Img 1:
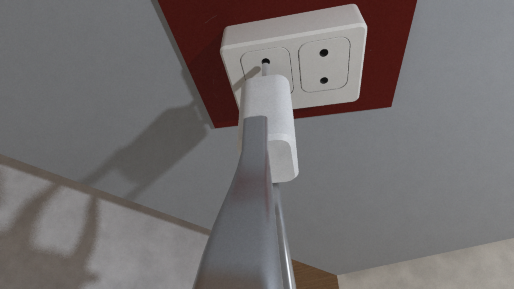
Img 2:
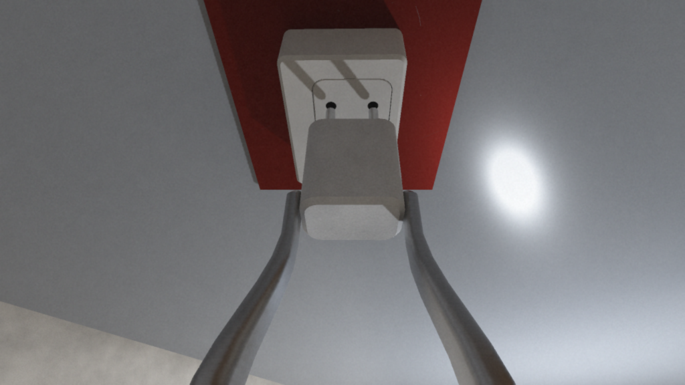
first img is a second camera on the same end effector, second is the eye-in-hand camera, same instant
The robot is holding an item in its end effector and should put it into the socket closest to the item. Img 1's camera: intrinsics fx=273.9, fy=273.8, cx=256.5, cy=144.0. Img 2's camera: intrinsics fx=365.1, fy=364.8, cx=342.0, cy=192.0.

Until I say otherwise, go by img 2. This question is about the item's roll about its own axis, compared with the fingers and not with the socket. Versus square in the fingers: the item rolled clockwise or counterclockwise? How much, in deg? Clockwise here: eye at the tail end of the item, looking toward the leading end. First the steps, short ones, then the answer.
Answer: Across its leading end, its midline runs from (326, 111) to (377, 110)
Square in the fingers, that would run from (326, 111) to (377, 110)
So it's rolled about 0°
So: 0 degrees
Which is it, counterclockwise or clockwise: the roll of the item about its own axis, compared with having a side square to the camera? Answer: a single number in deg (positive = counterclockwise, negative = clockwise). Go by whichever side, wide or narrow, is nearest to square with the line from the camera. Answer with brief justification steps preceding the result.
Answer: Across its leading end, its midline runs from (326, 111) to (377, 110)
Square to the camera, that would run from (326, 111) to (377, 110)
So it's rolled about 0°
So: 0
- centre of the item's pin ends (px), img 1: (268, 79)
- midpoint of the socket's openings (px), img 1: (268, 75)
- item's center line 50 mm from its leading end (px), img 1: (269, 144)
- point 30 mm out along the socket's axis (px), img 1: (268, 110)
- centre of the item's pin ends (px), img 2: (351, 110)
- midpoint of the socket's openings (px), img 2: (351, 106)
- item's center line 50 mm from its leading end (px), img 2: (351, 197)
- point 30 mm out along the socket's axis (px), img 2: (351, 152)
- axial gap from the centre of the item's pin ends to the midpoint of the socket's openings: 3.5 mm
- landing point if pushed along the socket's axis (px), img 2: (351, 106)
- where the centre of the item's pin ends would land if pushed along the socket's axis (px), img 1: (268, 75)
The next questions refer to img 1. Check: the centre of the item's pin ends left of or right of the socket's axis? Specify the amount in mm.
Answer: 0.0 mm
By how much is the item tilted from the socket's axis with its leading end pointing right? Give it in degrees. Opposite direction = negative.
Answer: 0
